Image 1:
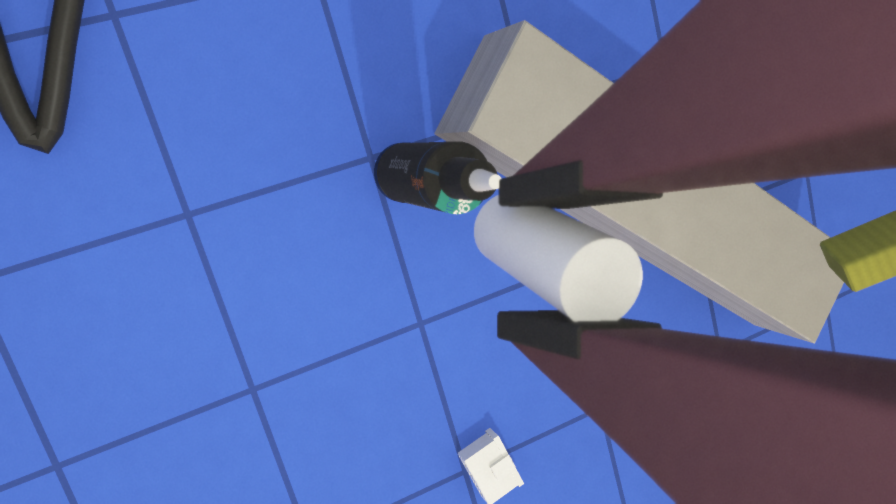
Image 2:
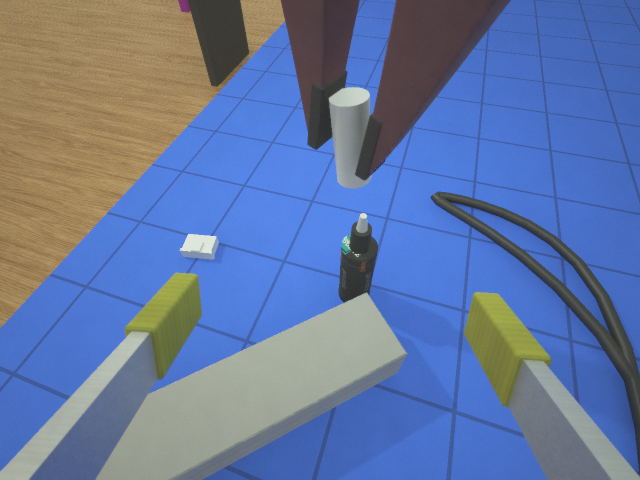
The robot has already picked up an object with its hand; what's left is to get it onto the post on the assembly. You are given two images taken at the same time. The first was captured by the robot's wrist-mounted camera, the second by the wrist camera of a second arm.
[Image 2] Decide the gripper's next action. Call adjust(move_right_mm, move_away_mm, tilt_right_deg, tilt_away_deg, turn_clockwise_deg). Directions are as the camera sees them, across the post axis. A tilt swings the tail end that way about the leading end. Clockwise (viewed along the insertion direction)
adjust(5.6, -7.5, 7, -4, 0)
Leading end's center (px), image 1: (506, 227)
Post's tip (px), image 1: (495, 181)
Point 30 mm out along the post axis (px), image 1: (564, 188)
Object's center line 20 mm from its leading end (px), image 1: (553, 255)
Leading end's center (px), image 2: (354, 178)
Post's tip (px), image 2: (363, 215)
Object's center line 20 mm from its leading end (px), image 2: (351, 136)
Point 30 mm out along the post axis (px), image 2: (370, 163)
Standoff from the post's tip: 15.0 mm
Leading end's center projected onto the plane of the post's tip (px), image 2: (352, 202)
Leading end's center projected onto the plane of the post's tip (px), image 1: (477, 220)
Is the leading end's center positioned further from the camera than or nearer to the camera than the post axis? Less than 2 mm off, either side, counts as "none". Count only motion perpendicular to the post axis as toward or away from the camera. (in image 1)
Nearer
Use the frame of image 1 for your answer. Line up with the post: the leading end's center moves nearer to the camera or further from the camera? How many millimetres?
2.6 mm further
